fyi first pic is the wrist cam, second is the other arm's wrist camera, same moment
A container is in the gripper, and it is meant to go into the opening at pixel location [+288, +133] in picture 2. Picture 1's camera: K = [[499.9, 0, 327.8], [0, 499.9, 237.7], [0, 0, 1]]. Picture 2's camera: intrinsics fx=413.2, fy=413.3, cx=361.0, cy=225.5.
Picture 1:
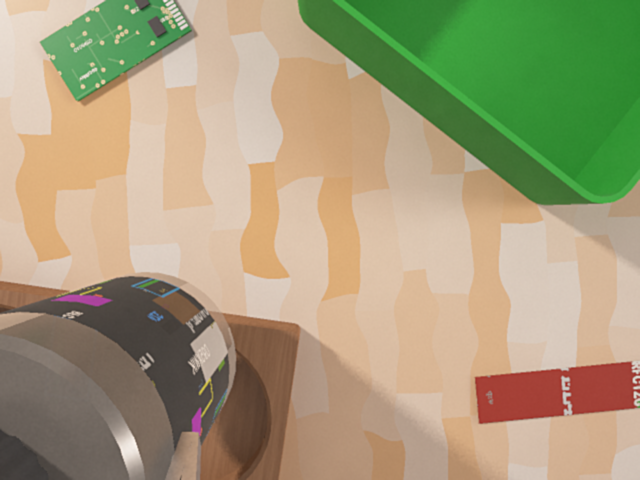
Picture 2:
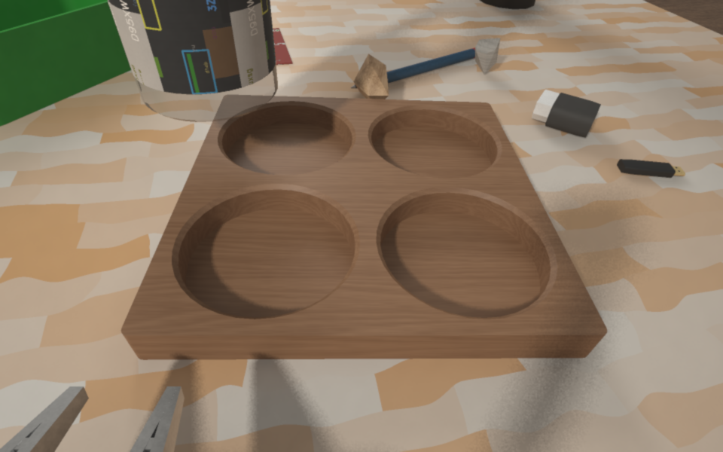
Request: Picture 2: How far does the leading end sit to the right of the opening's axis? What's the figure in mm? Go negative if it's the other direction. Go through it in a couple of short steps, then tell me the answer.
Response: Leading end at [212, 90], opening at [288, 133]
Gap along the axis ≈ 29.2 mm
Pushed straight in, it lands at [223, 140]
Its miss has a component of 65.2 px to the left
Scale that way ≈ 1.82 px/mm
Offset = 65.2 / 1.82 = 35.8 mm
Answer: -35.8
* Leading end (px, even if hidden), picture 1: [149, 357]
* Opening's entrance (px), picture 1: [182, 418]
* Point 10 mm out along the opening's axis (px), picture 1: [175, 428]
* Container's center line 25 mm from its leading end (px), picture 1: [122, 380]
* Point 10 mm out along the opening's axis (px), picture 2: [286, 118]
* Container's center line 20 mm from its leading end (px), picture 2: [204, 50]
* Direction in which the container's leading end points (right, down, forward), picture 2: [-0.05, 0.72, 0.70]
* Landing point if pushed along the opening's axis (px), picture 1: [173, 338]

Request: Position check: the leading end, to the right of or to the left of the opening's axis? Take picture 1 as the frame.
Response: Left
